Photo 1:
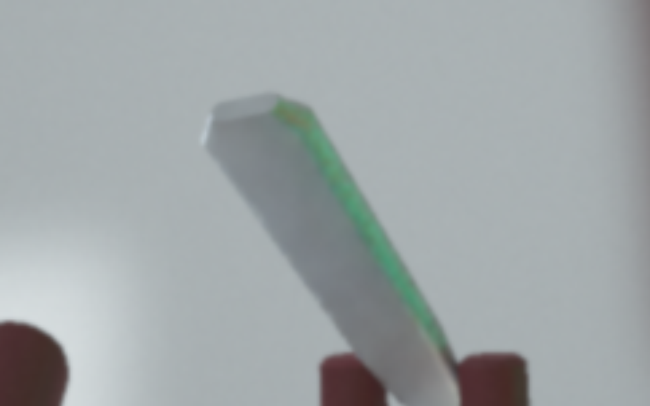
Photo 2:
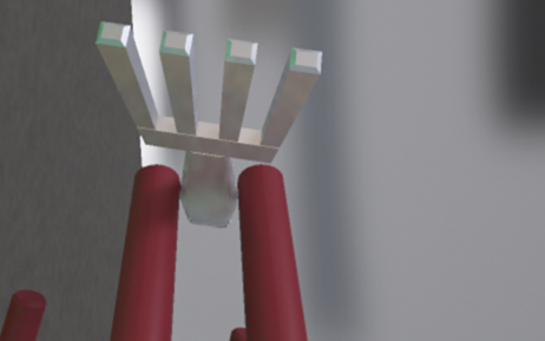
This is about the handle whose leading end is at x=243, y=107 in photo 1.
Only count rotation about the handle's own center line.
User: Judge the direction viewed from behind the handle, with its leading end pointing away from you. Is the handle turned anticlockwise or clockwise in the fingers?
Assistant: Clockwise
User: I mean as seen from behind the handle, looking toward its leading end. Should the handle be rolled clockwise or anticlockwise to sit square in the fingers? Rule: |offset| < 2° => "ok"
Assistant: Anticlockwise
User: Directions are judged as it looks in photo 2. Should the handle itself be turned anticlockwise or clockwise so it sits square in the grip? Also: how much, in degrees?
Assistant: Anticlockwise, 9°
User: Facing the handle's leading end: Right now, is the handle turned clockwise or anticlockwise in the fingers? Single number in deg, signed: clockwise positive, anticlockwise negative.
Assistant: -9
